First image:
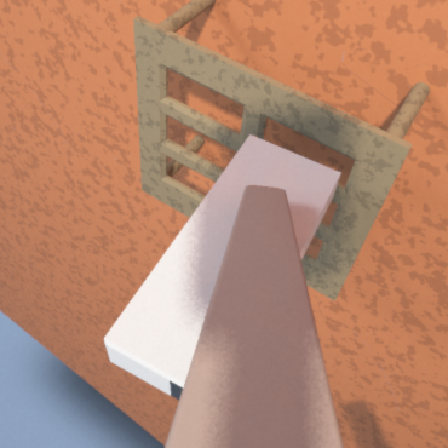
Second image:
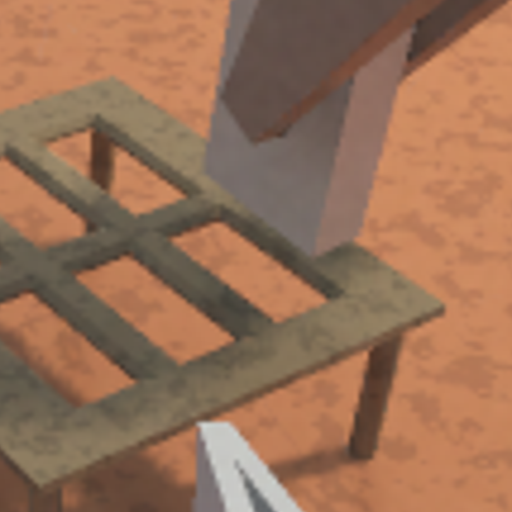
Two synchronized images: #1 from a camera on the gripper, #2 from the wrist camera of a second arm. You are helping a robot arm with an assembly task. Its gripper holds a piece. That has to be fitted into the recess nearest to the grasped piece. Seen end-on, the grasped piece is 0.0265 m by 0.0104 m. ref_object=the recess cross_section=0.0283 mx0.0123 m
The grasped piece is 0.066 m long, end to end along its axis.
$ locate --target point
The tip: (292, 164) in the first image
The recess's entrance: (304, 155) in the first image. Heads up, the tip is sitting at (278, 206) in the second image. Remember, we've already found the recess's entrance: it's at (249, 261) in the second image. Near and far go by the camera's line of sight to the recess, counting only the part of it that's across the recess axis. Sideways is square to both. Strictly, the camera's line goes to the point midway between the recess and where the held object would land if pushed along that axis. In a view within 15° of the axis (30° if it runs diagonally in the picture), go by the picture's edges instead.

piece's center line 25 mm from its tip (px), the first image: (252, 231)
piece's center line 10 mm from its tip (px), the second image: (289, 156)
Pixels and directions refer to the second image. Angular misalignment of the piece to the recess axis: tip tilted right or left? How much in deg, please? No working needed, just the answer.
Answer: 2° left
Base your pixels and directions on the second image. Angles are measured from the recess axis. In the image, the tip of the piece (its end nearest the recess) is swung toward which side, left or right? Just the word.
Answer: left
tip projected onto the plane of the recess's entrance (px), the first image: (307, 144)
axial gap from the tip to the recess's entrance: 9 mm
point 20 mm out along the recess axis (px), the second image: (266, 157)
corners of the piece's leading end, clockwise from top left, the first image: (253, 135), (339, 171), (332, 192), (250, 157)
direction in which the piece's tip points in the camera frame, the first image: [0.44, -0.65, 0.62]
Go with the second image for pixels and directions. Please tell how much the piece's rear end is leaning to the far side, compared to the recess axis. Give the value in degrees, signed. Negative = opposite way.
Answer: -4
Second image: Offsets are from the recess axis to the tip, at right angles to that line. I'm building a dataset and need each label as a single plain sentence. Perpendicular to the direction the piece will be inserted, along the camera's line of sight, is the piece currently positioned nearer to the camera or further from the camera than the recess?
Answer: It is positioned further from the camera.
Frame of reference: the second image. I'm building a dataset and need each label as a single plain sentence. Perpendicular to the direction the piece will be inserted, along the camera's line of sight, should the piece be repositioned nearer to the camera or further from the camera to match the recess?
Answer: It should be repositioned nearer to the camera.
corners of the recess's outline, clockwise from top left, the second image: (165, 231), (221, 210), (335, 293), (279, 317)
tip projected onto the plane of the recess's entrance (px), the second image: (270, 254)
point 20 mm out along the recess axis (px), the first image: (270, 199)
